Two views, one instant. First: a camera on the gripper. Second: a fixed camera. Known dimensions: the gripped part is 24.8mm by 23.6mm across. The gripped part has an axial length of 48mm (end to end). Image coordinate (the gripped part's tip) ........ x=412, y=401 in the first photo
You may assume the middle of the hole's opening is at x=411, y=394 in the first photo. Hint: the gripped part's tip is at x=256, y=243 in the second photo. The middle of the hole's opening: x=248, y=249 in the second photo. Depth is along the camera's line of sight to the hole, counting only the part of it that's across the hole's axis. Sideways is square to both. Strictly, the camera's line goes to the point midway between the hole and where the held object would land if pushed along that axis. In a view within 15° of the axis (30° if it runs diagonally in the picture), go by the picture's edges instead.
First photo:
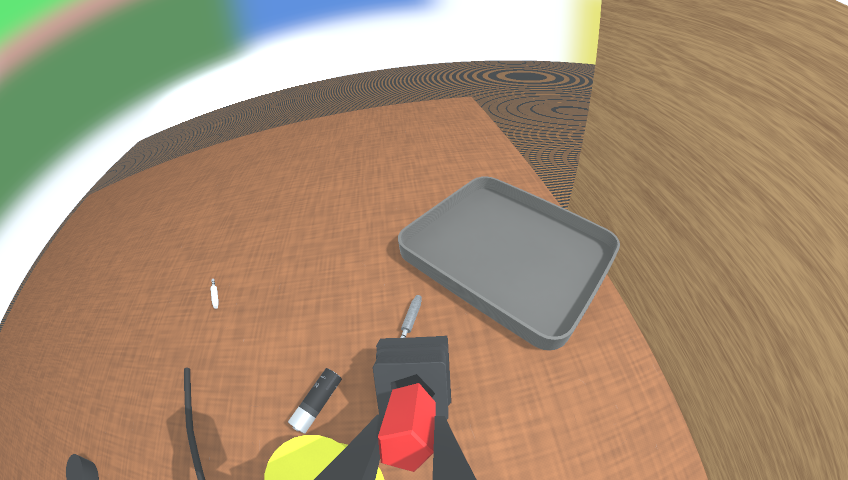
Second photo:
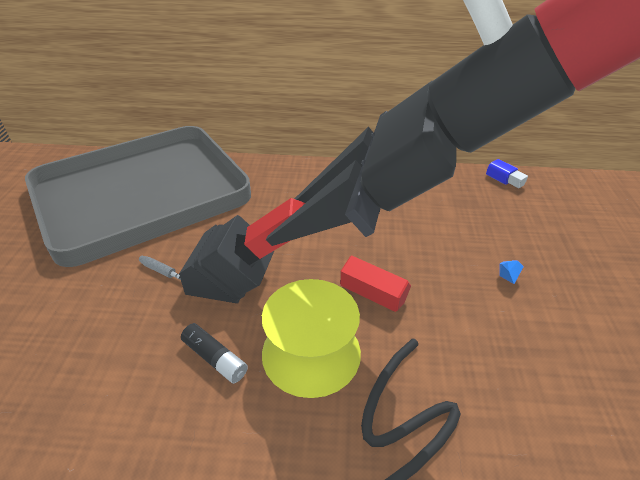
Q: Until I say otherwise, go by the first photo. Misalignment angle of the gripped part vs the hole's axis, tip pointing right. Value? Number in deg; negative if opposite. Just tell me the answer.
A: 0
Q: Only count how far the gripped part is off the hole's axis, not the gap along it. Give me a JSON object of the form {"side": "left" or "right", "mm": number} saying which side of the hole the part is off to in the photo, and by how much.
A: {"side": "right", "mm": 1.2}
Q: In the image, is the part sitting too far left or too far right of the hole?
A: Right
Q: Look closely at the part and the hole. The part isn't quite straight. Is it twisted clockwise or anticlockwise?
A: clockwise
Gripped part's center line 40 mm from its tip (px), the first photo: x=405, y=442
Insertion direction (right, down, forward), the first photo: [0.02, 0.00, 1.00]
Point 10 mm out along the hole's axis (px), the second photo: x=257, y=244
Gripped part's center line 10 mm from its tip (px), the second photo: x=265, y=237
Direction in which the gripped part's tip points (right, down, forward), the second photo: [-0.72, 0.41, 0.57]
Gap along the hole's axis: 8.9 mm
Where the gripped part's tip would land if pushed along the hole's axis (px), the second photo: x=248, y=248
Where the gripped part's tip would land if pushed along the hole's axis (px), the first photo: x=413, y=393
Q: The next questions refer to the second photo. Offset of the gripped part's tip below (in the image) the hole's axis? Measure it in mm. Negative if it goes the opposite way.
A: -0.8
